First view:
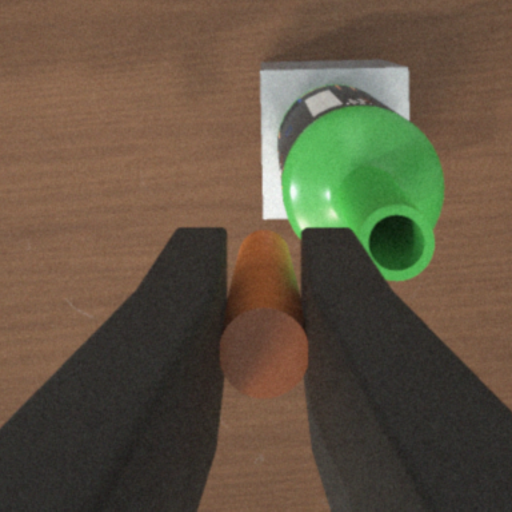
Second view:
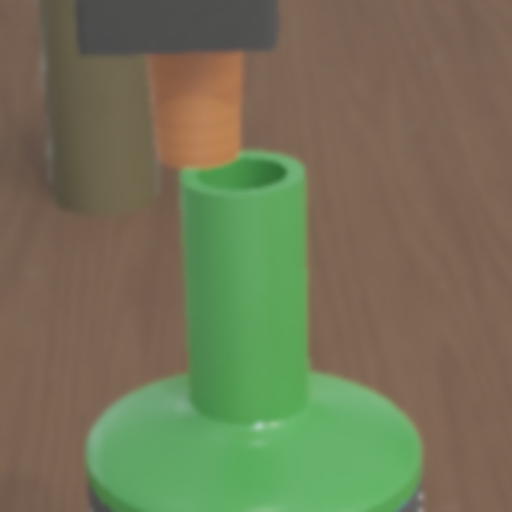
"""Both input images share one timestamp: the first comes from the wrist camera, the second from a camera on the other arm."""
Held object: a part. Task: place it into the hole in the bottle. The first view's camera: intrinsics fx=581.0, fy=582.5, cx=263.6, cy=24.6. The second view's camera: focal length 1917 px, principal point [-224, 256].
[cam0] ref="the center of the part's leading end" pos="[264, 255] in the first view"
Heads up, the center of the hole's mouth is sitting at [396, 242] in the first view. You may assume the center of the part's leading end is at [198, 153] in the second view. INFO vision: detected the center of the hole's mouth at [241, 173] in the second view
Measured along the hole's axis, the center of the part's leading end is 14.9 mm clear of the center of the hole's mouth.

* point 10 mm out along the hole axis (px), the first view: [407, 260]
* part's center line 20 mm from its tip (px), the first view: [264, 301]
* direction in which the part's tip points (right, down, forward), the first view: [0.00, 0.00, 1.00]
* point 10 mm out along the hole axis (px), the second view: [239, 108]
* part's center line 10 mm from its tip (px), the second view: [195, 80]
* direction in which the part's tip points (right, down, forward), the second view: [0.12, 0.91, 0.38]
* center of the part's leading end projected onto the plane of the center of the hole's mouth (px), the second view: [202, 258]
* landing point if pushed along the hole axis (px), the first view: [264, 229]
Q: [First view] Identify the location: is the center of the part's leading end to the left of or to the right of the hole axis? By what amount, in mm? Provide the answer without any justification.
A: 28.5 mm left
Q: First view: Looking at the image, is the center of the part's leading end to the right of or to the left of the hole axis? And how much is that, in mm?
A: 28.5 mm left
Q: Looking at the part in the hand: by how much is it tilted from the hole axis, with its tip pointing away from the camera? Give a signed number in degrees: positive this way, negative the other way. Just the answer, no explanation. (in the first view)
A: 0
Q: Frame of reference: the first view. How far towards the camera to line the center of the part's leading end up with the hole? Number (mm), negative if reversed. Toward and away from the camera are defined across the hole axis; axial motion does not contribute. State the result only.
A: -12.1
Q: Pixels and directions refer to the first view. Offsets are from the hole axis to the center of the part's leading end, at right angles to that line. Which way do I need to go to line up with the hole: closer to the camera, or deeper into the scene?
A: Deeper into the scene.
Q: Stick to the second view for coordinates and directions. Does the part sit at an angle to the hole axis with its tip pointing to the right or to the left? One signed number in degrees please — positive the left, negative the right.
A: 0
